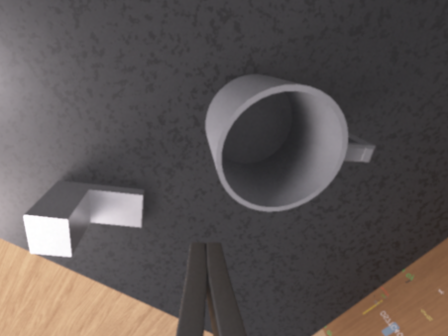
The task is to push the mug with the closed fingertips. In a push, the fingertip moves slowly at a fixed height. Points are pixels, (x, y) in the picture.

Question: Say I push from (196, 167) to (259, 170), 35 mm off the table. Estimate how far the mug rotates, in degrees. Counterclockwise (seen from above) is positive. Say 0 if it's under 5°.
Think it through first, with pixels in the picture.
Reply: In the picture, it goes mostly right.
The center of mass is at (267, 134).
The push's line passes below the center of mass.
Pushing right, below the center of mass, turns it counterclockwise.
Answer: 34
